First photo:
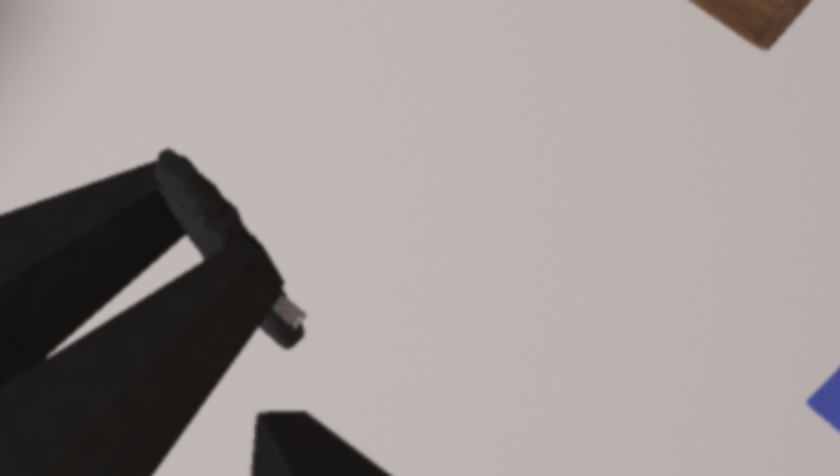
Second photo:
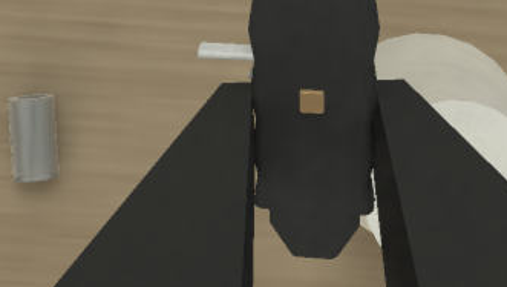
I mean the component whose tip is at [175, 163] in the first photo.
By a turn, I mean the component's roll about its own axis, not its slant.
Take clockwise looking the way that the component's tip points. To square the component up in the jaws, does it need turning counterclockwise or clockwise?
Counterclockwise
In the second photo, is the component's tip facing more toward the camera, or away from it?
Away
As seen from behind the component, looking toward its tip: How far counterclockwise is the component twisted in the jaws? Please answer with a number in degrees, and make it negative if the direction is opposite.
-8
